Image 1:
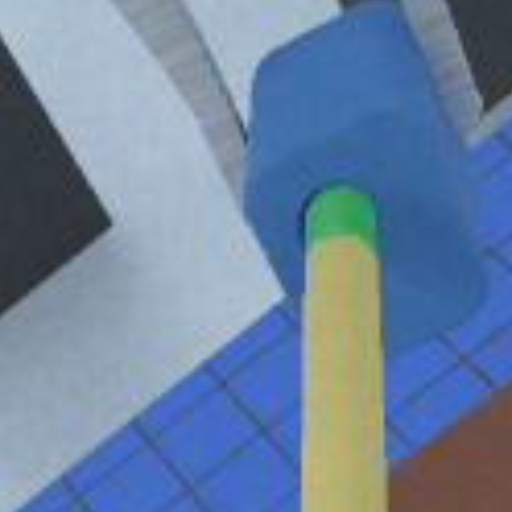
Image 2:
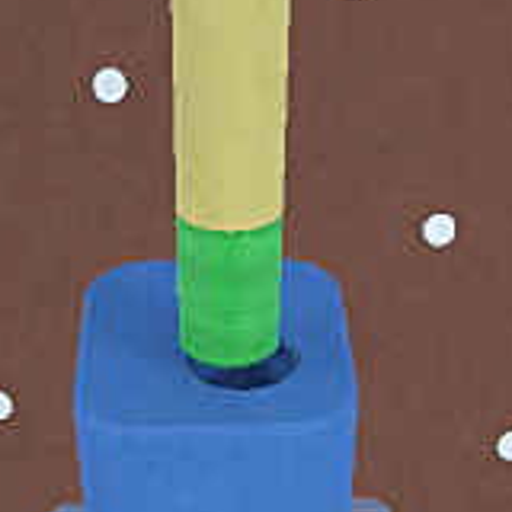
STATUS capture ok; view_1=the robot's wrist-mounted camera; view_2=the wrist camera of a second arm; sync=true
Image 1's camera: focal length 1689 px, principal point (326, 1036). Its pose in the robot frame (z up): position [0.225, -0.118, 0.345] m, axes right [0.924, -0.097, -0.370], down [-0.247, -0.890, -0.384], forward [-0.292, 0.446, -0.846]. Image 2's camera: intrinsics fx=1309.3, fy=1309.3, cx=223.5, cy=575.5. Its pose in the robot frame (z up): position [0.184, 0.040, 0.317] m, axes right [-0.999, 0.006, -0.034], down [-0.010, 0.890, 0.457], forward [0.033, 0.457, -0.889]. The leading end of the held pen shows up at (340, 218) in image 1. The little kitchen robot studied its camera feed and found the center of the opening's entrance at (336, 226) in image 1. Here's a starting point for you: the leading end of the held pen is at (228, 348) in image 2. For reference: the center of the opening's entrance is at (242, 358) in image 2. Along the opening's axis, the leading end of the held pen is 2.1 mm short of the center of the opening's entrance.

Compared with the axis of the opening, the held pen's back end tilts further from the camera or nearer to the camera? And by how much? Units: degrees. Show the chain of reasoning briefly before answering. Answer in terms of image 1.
Leading end at (340, 218)
50 mm back along its center line: (343, 434)
If it were straight, that would be at (343, 419)
The difference has a component of 14.9 px further from the camera
At about 8.11 px/mm, that's 14.9 / 8.11 = 1.8 mm
Its back end leans asin(1.8 / 50) = 2° that way, so its leading end points nearer to the camera
=> 2° further
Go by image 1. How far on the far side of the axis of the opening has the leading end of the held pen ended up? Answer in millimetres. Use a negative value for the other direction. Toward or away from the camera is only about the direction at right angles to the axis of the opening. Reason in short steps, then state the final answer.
Image 1: leading end at (340, 218), opening at (336, 226)
Image 2: leading end at (228, 348), opening at (242, 358)
Let g be the gap along the axis, d the offset away from image 1's camera, and s the offset to the right in image 1
s ≈ 0.5 mm
In image 1 it looks -1.0 mm out along the axis: 0.41 g + 0.91 d = -1.0
In image 2 it looks 0.9 mm out along the axis: 0.85 g + 0.49 d + 0.21 s = 0.9
Solving: g = 2.1 mm, d = -2.1 mm
=> -2.1
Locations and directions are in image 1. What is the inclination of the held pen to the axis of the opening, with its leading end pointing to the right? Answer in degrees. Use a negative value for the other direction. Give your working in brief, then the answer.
Leading end at (340, 218)
50 mm back along its center line: (343, 434)
If it were straight, that would be at (343, 419)
The difference has a component of 0.6 px to the left
At about 8.82 px/mm, that's 0.6 / 8.82 = 0.1 mm
Its back end leans asin(0.1 / 50) = 0° that way
=> 0
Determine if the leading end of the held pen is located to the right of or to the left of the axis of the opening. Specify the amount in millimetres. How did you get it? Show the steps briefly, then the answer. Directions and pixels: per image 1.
Leading end at (340, 218), opening at (336, 226)
Gap along the axis ≈ 2.1 mm
Pushed straight in, it lands at (340, 211)
Its miss has a component of 4.0 px to the right
Scale that way ≈ 7.51 px/mm
Offset = 4.0 / 7.51 = 0.5 mm
=> 0.5 mm right
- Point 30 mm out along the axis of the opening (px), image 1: (338, 339)
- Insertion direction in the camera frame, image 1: [0.00, -0.77, 0.64]
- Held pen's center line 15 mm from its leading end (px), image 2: (229, 196)
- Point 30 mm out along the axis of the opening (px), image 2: (241, 39)
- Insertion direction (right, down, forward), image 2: [0.01, 0.75, 0.66]
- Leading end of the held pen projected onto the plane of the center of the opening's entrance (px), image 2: (229, 367)
